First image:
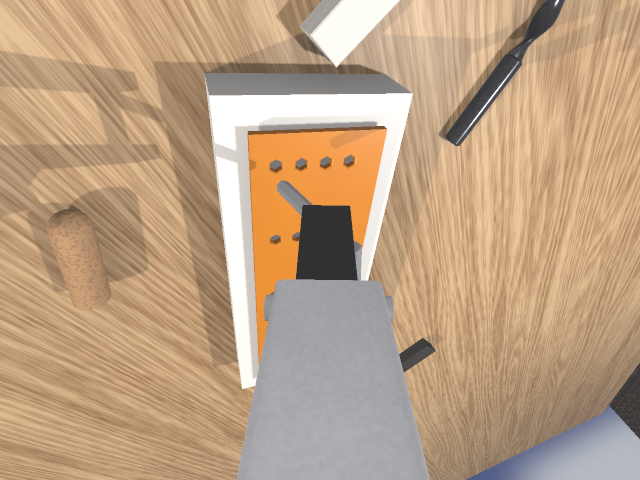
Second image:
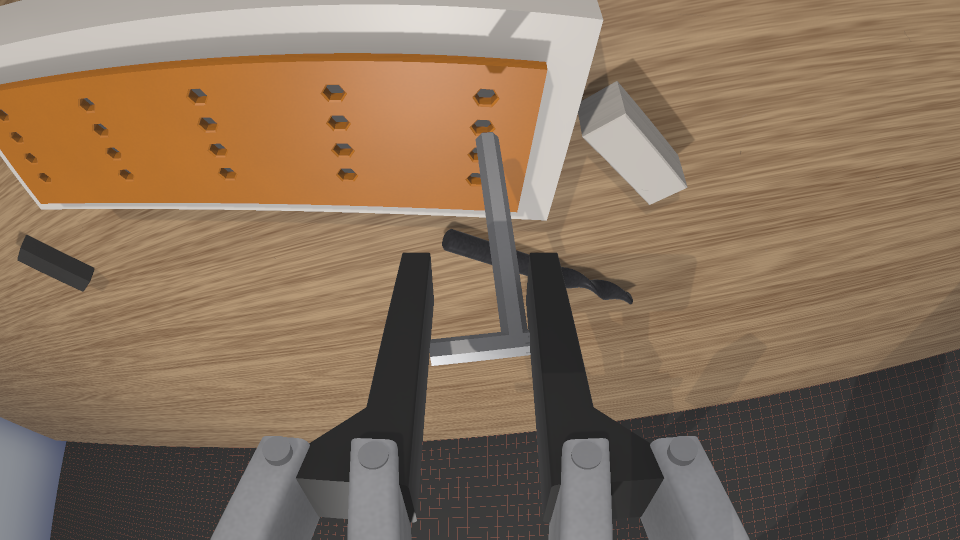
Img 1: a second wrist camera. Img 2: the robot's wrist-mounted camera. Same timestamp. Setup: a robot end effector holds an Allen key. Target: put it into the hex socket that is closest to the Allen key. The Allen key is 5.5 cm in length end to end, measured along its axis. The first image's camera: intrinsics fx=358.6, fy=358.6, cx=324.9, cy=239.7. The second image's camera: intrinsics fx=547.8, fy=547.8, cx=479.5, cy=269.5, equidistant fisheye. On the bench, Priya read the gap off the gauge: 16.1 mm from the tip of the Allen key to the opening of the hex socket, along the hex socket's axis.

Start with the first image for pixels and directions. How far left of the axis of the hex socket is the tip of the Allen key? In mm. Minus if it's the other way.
+1
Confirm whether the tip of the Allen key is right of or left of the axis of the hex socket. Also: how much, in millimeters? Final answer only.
Left, 1 mm
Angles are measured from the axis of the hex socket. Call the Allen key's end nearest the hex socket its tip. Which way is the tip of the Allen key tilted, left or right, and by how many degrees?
Left, 12 degrees
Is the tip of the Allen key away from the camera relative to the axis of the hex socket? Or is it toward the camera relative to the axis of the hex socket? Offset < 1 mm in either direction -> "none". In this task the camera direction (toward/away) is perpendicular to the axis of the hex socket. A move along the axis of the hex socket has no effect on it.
none
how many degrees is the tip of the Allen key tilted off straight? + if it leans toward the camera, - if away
-3°
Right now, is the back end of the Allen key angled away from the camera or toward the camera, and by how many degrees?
Toward the camera, 3 degrees
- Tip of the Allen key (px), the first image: (282, 186)
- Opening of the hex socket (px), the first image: (276, 166)
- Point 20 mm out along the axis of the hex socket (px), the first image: (286, 191)
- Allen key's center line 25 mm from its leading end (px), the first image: (310, 213)
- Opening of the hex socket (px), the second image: (486, 98)
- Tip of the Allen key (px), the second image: (486, 137)
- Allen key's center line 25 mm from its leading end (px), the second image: (499, 227)
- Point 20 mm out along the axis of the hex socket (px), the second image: (486, 150)
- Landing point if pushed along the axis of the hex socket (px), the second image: (486, 95)
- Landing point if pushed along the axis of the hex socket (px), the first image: (274, 166)
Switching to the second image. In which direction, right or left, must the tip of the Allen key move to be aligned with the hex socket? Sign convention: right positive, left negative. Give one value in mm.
0
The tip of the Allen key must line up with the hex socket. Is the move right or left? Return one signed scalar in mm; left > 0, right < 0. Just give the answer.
0
